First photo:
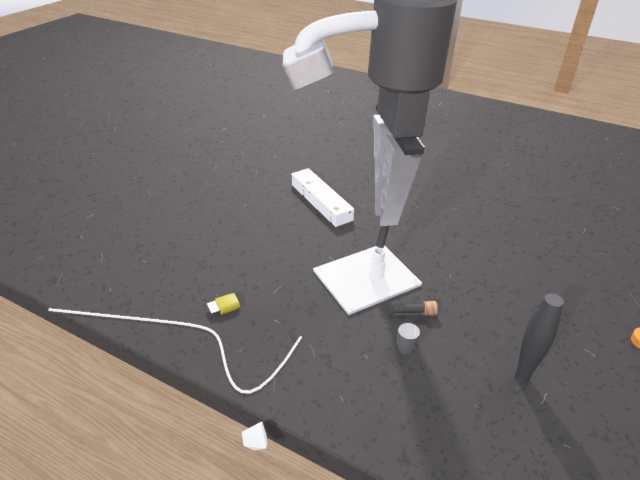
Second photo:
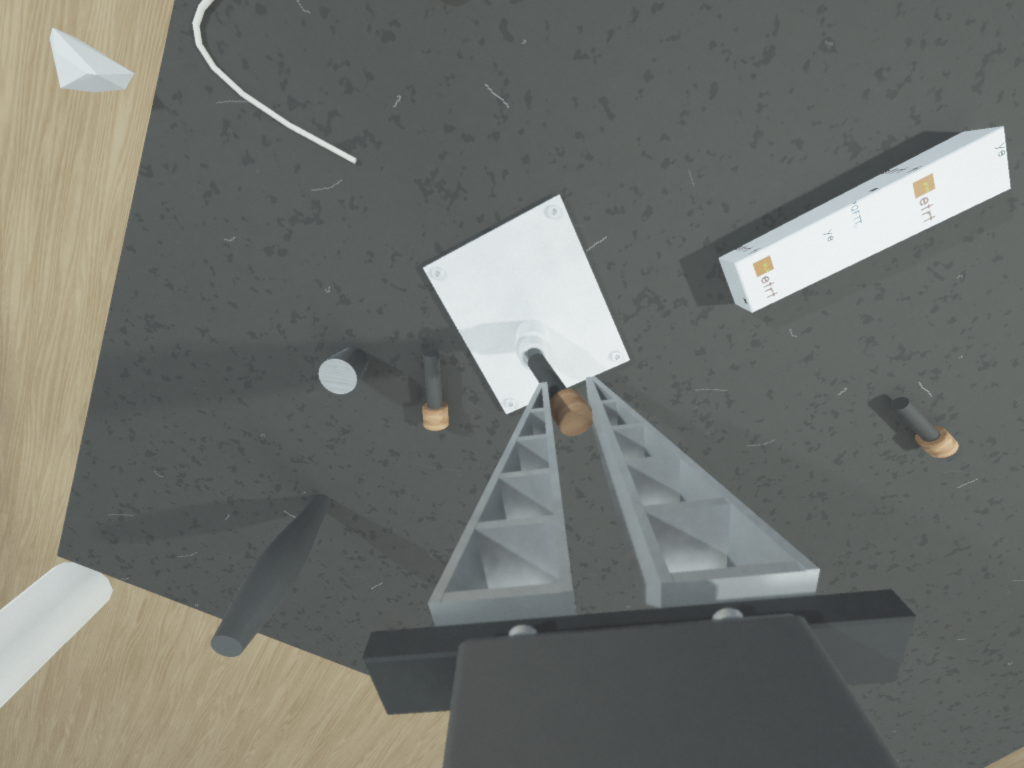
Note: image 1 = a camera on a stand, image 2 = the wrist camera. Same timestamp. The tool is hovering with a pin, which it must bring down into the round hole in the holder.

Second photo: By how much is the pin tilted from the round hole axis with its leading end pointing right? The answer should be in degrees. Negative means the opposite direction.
-18.4
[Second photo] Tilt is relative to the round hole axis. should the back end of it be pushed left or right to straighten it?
left
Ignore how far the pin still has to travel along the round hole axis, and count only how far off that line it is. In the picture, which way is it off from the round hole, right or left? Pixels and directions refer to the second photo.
right
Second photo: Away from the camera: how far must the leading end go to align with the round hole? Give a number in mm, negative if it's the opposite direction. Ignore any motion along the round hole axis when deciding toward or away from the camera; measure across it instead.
0
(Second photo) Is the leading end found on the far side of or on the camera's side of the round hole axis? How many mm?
0 mm
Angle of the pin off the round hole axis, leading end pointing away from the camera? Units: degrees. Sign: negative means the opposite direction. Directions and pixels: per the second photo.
-14.2
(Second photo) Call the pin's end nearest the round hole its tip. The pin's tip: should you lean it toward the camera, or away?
away
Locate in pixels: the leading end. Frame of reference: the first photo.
(379, 246)
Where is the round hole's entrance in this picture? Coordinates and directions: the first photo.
(379, 250)
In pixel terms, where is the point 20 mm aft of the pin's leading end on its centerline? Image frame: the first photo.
(384, 228)
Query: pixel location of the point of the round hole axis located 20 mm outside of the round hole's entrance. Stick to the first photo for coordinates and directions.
(380, 235)
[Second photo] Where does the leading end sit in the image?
(536, 361)
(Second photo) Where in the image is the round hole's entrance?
(533, 357)
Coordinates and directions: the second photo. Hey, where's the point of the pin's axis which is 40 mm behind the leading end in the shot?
(573, 416)
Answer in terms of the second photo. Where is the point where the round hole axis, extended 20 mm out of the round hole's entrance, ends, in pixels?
(534, 374)
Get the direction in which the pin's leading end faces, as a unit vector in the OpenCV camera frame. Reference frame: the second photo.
[-0.31, -0.56, 0.77]
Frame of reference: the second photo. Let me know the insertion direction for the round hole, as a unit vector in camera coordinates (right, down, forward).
[0.03, -0.40, 0.92]
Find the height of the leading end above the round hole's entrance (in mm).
4 mm
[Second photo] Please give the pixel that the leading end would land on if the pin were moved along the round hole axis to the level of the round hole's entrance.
(536, 358)
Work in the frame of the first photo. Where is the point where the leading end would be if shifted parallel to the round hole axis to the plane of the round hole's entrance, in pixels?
(379, 249)
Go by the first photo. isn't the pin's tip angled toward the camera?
yes
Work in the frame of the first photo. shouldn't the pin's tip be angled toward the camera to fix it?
no
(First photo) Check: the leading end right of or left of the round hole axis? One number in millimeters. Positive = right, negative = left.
0
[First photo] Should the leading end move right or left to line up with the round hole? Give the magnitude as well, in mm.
0 mm
